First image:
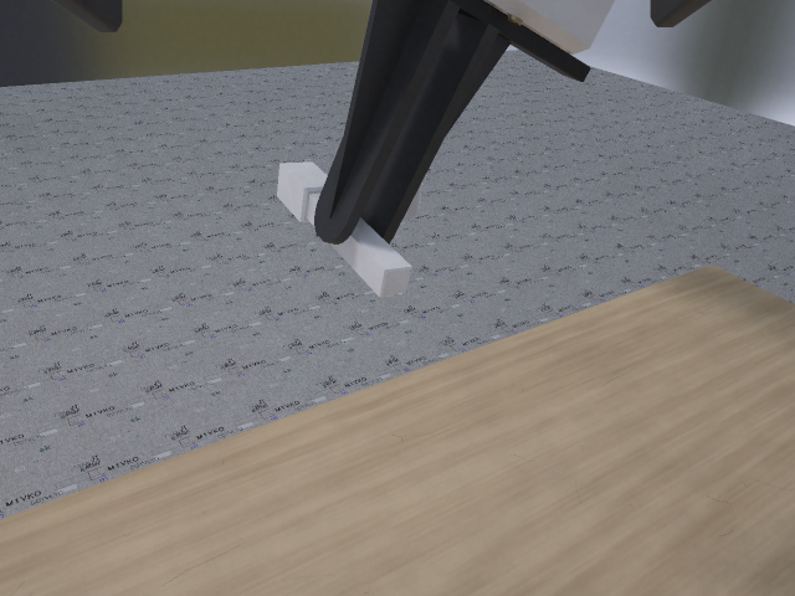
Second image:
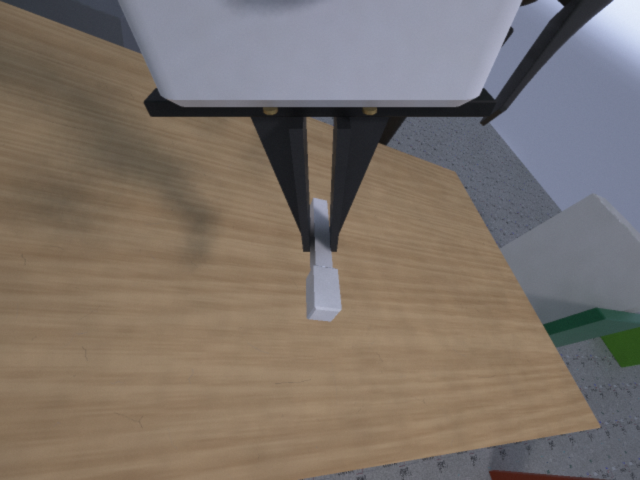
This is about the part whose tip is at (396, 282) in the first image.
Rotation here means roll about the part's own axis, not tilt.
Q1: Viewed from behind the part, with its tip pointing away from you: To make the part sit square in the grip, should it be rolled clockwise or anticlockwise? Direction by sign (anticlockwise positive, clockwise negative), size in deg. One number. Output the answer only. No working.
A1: 18.7
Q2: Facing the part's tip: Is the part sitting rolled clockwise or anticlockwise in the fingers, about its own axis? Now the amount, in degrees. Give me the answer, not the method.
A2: Anticlockwise, 18.7 deg
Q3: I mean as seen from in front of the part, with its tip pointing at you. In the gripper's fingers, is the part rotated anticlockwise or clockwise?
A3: Anticlockwise
